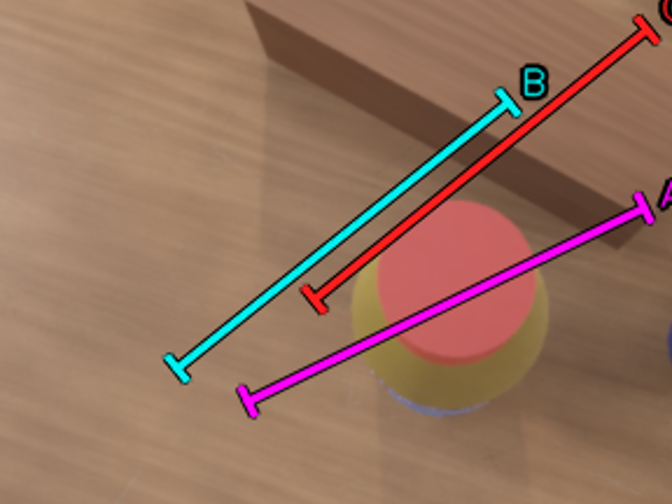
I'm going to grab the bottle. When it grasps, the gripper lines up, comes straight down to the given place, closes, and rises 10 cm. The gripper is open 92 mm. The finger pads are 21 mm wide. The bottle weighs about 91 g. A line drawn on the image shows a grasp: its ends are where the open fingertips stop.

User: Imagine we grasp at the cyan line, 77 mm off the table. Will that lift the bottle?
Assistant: No
